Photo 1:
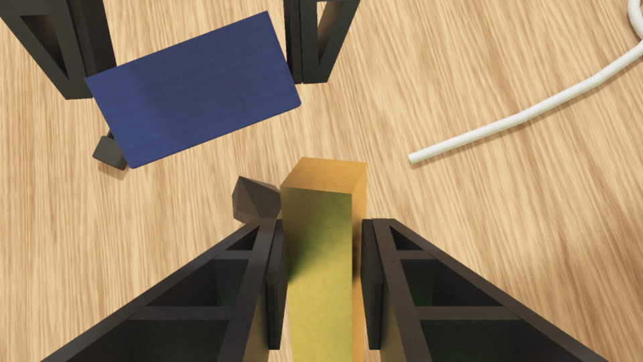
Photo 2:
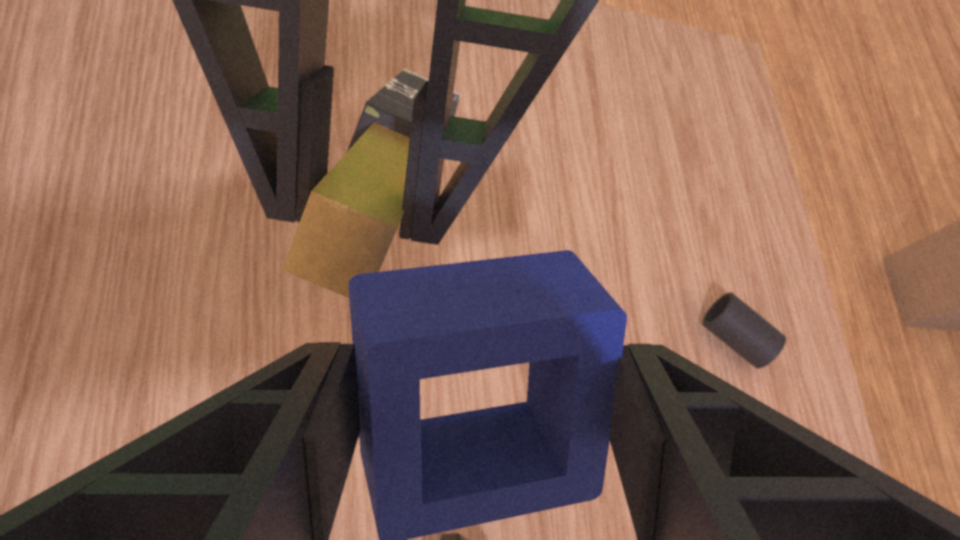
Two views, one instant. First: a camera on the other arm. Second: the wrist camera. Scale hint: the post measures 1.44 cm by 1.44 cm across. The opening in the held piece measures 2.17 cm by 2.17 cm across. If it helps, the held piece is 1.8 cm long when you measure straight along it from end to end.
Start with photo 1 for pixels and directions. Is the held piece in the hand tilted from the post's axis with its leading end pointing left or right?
Right
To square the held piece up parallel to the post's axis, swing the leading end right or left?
Left
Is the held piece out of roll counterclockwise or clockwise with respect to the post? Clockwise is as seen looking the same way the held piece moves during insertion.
Counterclockwise
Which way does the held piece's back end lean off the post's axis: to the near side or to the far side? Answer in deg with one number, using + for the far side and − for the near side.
9
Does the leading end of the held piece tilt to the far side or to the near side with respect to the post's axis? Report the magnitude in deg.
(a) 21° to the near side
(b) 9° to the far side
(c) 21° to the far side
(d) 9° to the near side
d
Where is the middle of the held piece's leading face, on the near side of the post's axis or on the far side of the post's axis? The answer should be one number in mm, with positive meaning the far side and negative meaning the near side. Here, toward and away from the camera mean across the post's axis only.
14.8
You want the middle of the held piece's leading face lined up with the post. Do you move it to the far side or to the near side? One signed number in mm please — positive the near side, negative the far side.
14.8
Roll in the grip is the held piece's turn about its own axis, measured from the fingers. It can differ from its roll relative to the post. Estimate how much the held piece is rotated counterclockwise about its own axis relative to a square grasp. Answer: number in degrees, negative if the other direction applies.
-1
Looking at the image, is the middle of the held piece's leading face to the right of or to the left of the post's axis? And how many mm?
20.5 mm left
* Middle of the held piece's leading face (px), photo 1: (222, 121)
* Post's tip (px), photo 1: (325, 173)
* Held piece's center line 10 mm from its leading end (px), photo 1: (203, 77)
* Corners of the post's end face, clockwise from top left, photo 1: (302, 156), (366, 162), (352, 193), (279, 186)
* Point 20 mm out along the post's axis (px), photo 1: (322, 76)
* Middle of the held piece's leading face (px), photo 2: (464, 357)
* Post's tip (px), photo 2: (339, 249)
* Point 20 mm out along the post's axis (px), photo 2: (311, 296)
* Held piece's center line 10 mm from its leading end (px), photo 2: (482, 396)
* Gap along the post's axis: 7.4 mm
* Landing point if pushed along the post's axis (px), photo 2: (466, 337)
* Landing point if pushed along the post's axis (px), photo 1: (226, 152)
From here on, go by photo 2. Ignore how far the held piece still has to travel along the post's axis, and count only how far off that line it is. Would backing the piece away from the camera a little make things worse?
Yes
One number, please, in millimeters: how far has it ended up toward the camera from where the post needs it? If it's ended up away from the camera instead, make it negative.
-9.1 mm
